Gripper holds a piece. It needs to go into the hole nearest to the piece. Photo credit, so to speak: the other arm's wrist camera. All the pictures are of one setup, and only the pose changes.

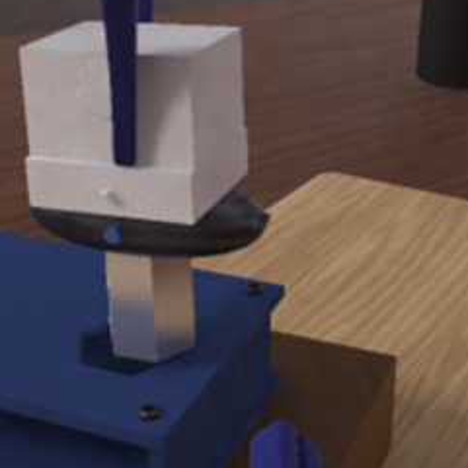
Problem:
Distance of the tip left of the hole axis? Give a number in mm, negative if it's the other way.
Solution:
-4.7

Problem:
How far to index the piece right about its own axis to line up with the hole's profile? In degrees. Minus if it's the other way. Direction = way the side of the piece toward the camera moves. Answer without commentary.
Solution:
-2

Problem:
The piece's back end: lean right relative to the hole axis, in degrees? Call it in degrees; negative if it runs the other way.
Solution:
-2

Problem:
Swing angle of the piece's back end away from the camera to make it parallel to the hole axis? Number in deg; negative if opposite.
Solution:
-2
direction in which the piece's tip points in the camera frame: [0.03, 0.95, 0.32]

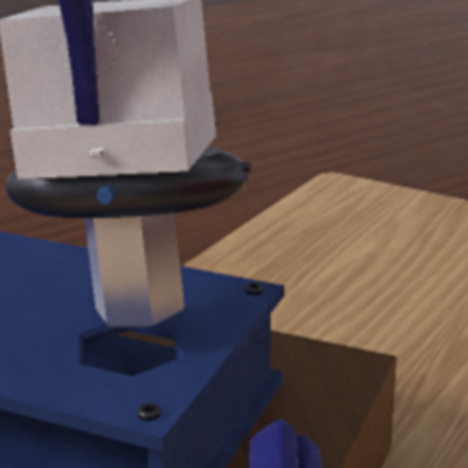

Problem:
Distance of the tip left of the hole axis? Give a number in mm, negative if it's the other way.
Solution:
-2.3

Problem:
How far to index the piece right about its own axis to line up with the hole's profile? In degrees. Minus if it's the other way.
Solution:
-14

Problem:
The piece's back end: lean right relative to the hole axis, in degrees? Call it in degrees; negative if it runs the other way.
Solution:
-4

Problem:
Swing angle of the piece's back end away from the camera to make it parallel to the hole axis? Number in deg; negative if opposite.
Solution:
-8
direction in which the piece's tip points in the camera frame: [0.09, 0.97, 0.23]
